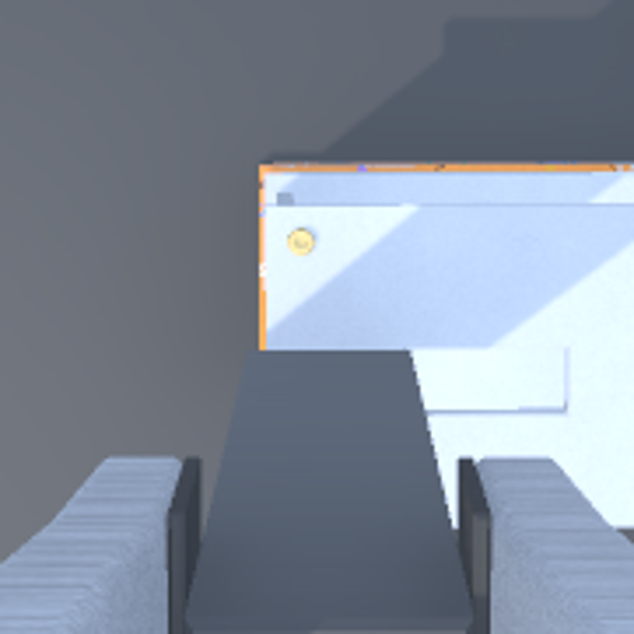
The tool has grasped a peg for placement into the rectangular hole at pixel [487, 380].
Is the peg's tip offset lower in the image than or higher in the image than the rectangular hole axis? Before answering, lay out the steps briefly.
Tip at (329, 381), rectangular hole at (487, 380)
Gap along the axis ≈ 3.1 mm
Pushed straight in, it lands at (328, 376)
Its miss has a component of 5.5 px toward the top of the picture
Scale that way ≈ 6.24 px/mm
Offset = 5.5 / 6.24 = 0.9 mm
=> higher
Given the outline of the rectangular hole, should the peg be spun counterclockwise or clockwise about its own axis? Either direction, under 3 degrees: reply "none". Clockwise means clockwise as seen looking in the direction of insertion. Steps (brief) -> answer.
Across its tip, its midline runs from (253, 381) to (405, 381)
Matched to the rectangular hole, that would run from (253, 381) to (405, 381)
So it's rolled about 0°
=> none
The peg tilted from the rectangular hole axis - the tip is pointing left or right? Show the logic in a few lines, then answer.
Tip at (329, 381)
50 mm back along its center line: (329, 472)
If it were straight, that would be at (344, 473)
The difference has a component of 15.3 px left
At about 8.06 px/mm, that's 15.3 / 8.06 = 1.9 mm
Its back end leans asin(1.9 / 50) = 2° that way, so its tip points right
=> right
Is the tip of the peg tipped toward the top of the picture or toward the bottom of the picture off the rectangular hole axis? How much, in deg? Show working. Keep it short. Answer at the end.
Tip at (329, 381)
50 mm back along its center line: (329, 472)
If it were straight, that would be at (344, 473)
The difference has a component of 0.9 px toward the top of the picture
At about 7.79 px/mm, that's 0.9 / 7.79 = 0.1 mm
Its back end leans asin(0.1 / 50) = 0° that way
=> 0 degrees
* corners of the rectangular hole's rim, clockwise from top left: (406, 349), (568, 348), (567, 411), (405, 413)
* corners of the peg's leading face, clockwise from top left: (252, 355), (405, 355), (405, 407), (253, 407)
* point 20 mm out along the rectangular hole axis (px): (505, 412)
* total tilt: 2 degrees
